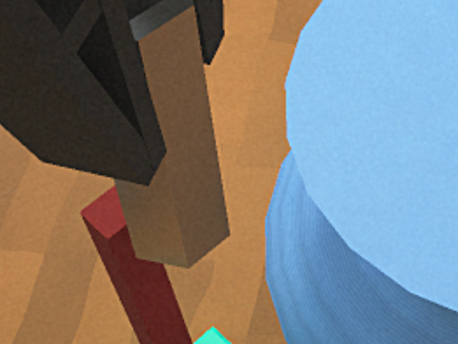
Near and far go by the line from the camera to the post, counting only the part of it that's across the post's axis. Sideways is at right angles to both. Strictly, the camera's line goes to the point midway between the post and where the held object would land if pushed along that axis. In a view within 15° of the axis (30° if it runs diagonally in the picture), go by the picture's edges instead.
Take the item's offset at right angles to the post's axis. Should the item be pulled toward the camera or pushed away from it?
pushed
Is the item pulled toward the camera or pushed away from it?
pulled
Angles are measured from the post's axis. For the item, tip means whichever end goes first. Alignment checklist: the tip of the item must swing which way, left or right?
right
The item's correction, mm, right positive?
-8 mm
